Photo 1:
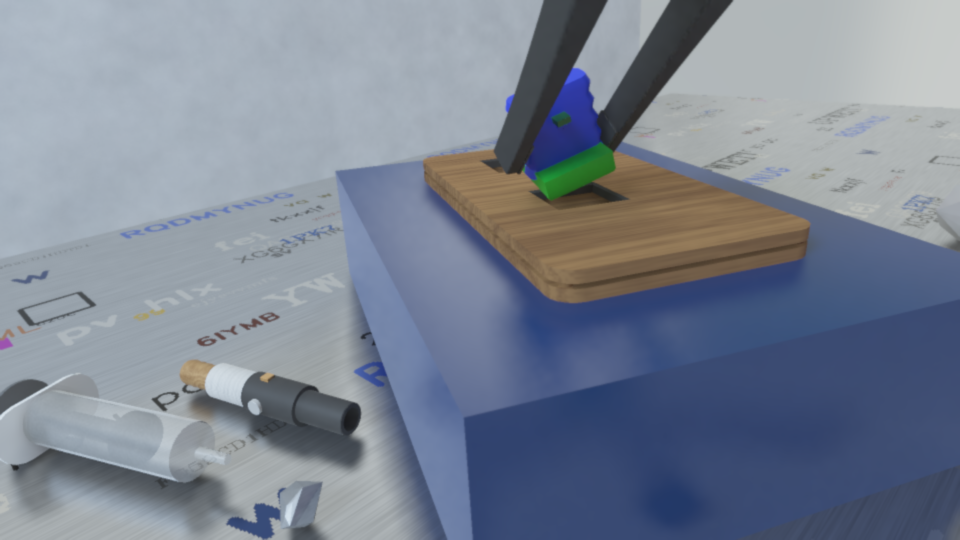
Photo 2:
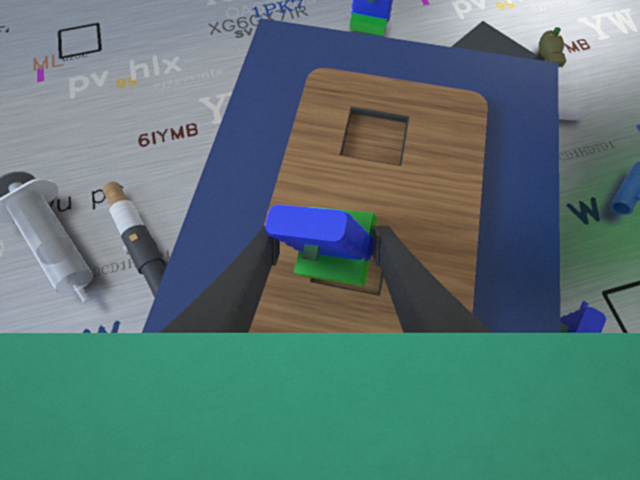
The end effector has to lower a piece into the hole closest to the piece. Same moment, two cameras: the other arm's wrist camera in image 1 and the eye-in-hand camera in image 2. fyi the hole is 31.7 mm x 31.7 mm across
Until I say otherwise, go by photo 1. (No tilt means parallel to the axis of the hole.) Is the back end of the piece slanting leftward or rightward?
It slants leftward.
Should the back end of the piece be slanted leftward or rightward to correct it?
It should be slanted rightward.
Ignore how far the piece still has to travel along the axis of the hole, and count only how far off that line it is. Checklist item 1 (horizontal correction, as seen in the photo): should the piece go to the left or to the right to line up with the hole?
Right
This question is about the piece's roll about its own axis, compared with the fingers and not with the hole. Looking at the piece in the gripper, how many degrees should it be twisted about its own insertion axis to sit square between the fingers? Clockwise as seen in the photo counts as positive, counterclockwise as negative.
-12°
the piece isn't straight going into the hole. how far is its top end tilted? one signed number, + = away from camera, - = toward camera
-18°
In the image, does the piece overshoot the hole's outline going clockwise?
Yes.
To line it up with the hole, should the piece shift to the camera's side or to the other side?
the other side
